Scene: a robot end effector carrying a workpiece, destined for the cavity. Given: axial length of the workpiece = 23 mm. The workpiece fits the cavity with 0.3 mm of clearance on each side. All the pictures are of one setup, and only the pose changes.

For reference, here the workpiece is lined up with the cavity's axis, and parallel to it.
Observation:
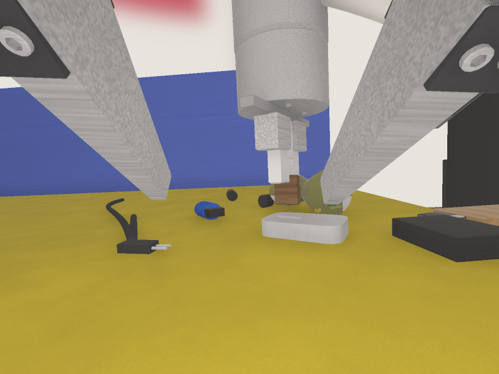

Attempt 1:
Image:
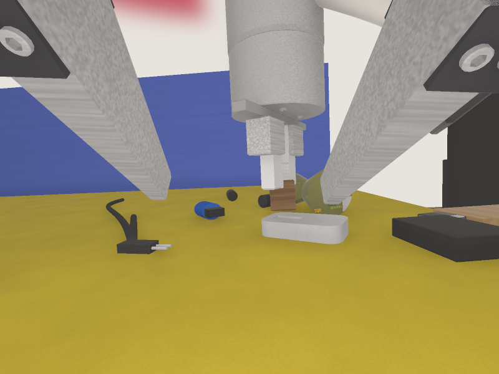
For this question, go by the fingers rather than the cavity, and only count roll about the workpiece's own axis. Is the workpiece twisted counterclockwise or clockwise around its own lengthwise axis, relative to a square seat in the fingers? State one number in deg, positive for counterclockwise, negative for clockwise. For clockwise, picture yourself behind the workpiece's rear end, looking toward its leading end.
+23
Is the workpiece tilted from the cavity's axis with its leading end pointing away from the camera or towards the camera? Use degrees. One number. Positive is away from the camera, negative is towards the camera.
-3

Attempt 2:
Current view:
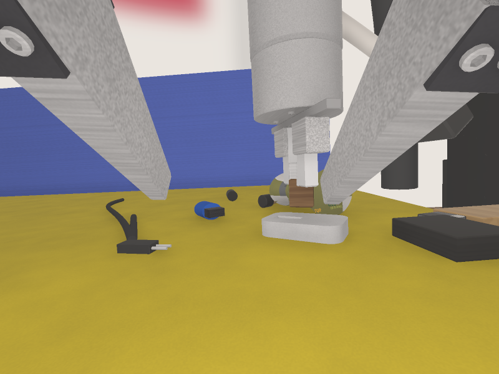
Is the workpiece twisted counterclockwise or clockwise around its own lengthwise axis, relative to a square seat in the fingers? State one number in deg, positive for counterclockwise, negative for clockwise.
-32
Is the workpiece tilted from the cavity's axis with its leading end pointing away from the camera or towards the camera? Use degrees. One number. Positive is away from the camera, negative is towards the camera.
-1

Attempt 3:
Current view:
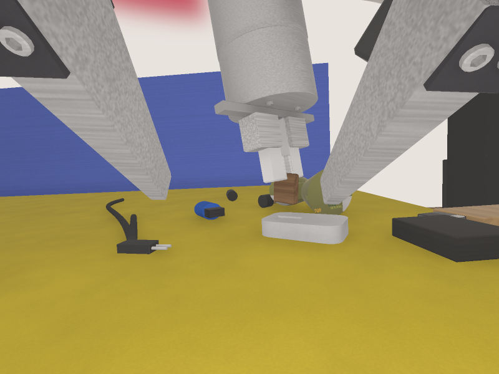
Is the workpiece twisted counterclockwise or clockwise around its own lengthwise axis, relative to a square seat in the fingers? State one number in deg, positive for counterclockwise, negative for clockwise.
0
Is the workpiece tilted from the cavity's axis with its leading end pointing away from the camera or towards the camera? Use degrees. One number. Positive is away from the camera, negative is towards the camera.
+4

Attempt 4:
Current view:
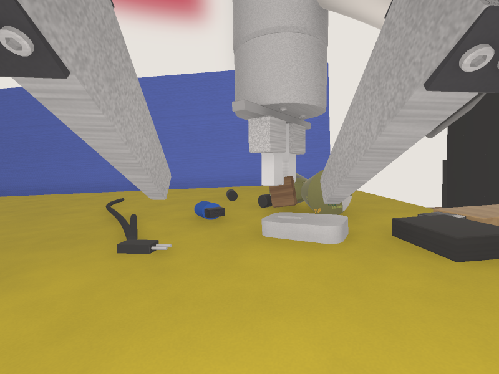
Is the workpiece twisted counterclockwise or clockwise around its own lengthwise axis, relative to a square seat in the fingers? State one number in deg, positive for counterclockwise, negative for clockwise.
+4
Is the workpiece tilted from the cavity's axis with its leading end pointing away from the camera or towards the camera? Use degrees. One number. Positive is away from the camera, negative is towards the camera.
-2

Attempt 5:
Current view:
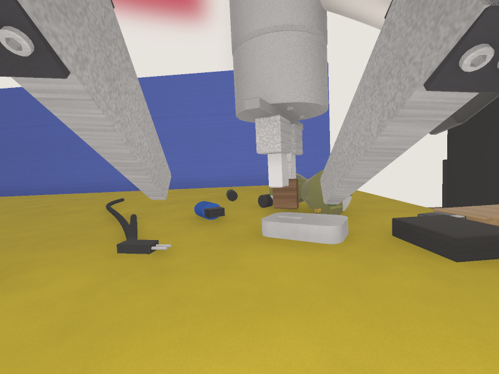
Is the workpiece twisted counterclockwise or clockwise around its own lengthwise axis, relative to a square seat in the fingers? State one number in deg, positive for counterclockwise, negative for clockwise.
0
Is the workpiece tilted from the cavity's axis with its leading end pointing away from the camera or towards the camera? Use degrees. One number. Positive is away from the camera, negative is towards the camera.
0

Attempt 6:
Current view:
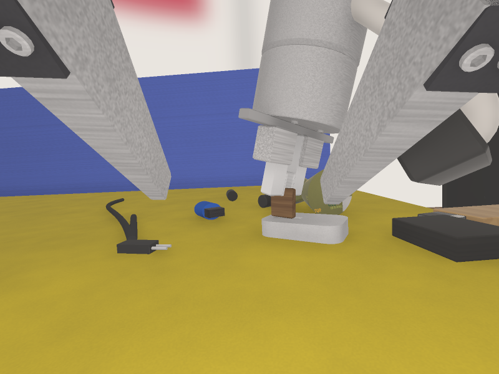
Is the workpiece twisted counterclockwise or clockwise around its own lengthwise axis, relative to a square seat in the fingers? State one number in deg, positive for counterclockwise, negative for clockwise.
+9
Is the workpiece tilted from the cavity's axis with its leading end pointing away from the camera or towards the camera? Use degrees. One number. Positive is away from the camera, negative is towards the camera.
+2

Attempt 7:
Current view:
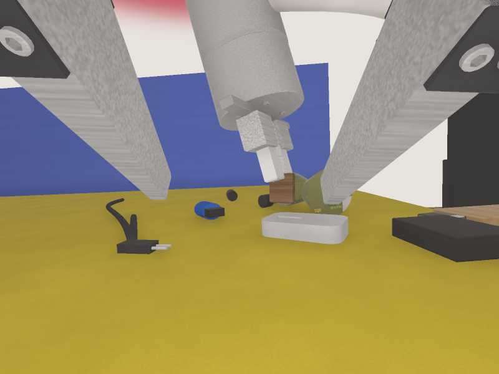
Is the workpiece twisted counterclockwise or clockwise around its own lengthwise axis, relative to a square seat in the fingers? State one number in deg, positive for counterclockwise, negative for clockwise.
-2
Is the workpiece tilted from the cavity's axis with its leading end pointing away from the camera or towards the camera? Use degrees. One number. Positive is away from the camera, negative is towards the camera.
-1
